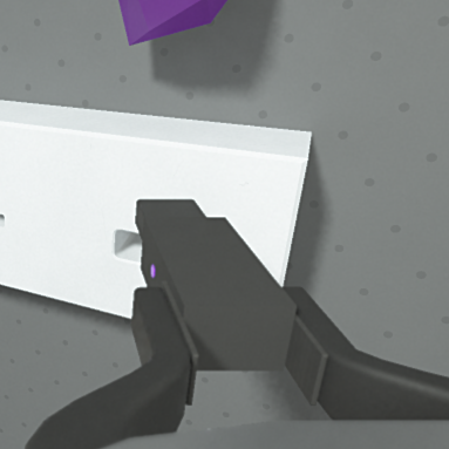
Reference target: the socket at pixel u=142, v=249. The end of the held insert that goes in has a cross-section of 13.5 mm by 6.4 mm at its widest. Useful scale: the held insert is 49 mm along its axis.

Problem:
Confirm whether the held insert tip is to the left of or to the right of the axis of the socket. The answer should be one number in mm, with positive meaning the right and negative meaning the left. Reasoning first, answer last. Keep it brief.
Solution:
Tip at [164, 210], socket at [142, 249]
Gap along the axis ≈ 7.7 mm
Pushed straight in, it lands at [172, 199]
Its miss has a component of 25.3 px to the right
Scale that way ≈ 4.0 px/mm
Offset = 25.3 / 4.0 = 6.3 mm
Answer: 6.3
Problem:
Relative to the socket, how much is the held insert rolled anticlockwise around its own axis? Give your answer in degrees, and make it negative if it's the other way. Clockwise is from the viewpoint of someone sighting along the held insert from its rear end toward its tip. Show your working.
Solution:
Across its tip, its midline runs from [136, 210] to [191, 210]
Matched to the socket, that would run from [136, 210] to [191, 210]
So it's rolled about 0°
Answer: 0
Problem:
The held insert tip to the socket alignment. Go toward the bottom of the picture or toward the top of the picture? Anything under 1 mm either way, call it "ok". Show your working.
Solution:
Tip at [164, 210], socket at [142, 249]
Gap along the axis ≈ 7.7 mm
Pushed straight in, it lands at [172, 199]
Its miss has a component of 54.8 px toward the top of the picture
Scale that way ≈ 3.65 px/mm
Offset = 54.8 / 3.65 = 15.0 mm
Answer: Down
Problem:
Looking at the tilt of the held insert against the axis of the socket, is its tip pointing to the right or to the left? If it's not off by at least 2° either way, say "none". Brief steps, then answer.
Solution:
Tip at [164, 210]
30 mm back along its center line: [199, 274]
If it were straight, that would be at [122, 267]
The difference has a component of 73.7 px to the right
At about 5.52 px/mm, that's 73.7 / 5.52 = 13.4 mm
Its rear end leans asin(13.4 / 30) = 27° that way, so its tip points to the left
Answer: Left
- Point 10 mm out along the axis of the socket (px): [130, 266]
